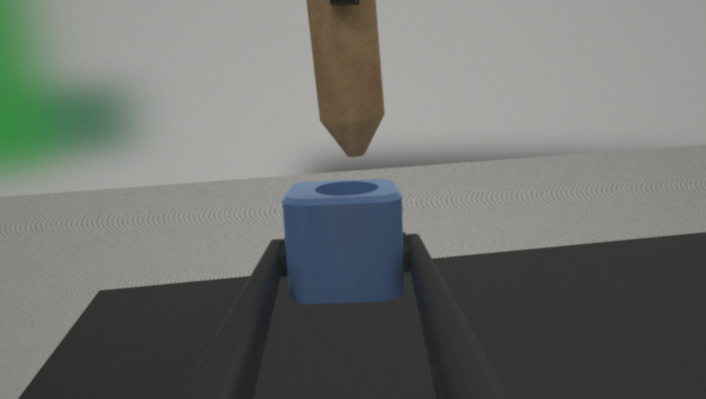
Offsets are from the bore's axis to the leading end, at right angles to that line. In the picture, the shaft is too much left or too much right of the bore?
Too much right

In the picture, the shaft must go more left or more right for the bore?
More left

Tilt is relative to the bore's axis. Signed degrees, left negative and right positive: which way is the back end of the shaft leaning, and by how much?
-3.1°

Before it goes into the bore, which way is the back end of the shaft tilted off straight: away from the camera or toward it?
The back end is tilted 2.2° toward the camera.
